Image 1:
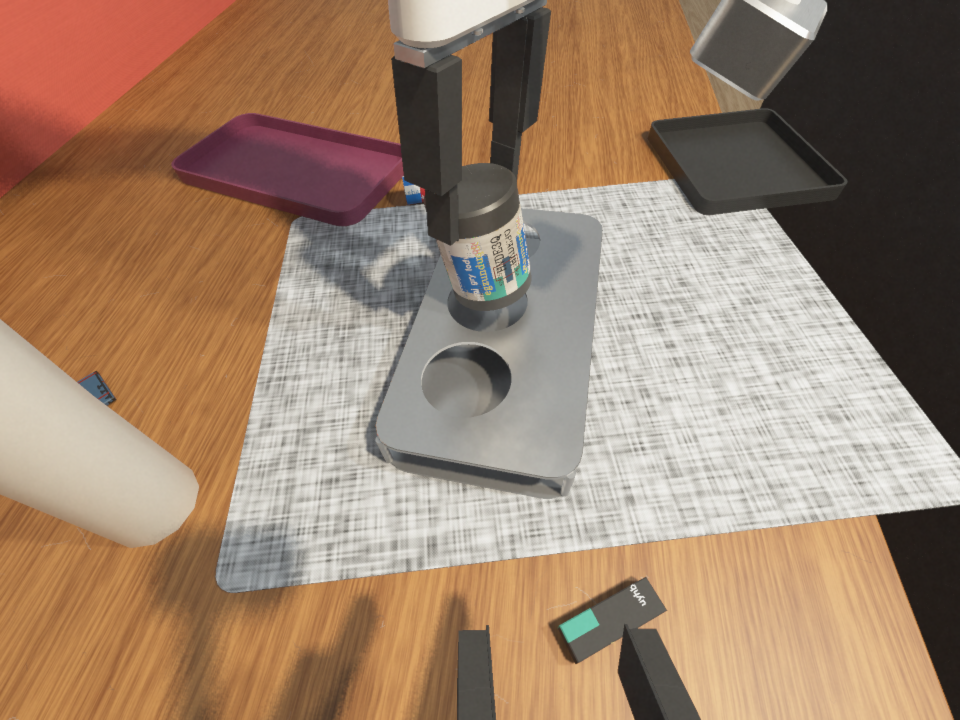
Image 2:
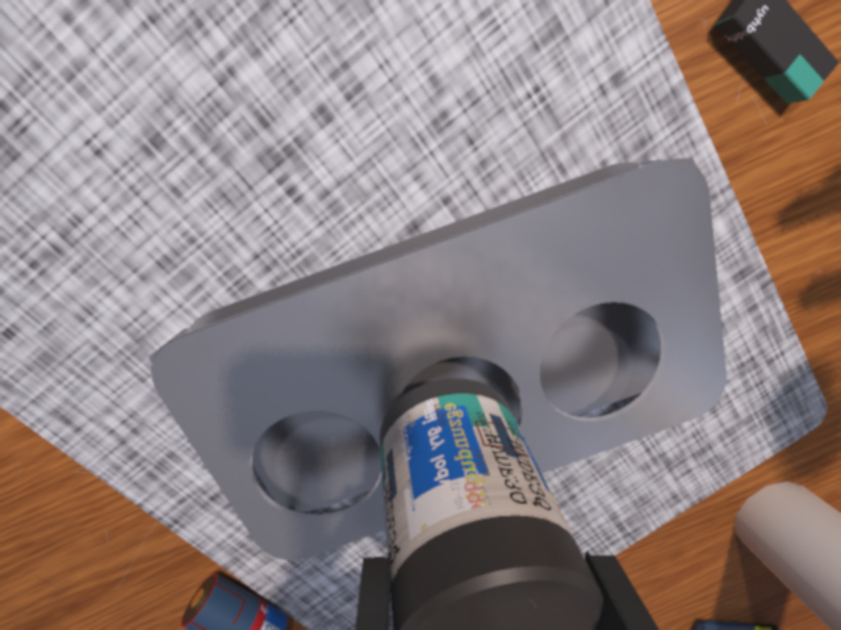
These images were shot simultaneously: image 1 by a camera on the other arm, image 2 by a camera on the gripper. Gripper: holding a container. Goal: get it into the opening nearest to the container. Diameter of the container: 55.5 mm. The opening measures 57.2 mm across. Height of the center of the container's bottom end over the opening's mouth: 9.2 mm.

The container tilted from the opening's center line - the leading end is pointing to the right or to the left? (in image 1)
right
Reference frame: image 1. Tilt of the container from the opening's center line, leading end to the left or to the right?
right
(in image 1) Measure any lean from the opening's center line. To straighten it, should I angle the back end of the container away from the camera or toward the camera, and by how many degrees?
Toward the camera, 3.2 degrees
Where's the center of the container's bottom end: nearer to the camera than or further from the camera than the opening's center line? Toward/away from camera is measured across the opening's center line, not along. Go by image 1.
further
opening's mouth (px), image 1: (487, 300)
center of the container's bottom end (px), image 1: (492, 284)
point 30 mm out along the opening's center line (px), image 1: (486, 269)
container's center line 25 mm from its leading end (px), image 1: (485, 256)
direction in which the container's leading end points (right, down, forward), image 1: [0.20, 0.62, 0.76]
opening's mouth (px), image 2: (459, 416)
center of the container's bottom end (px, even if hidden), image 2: (445, 429)
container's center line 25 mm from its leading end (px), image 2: (459, 478)
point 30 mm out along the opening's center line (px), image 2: (475, 460)
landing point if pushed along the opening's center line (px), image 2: (442, 417)
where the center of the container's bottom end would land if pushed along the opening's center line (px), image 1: (492, 293)
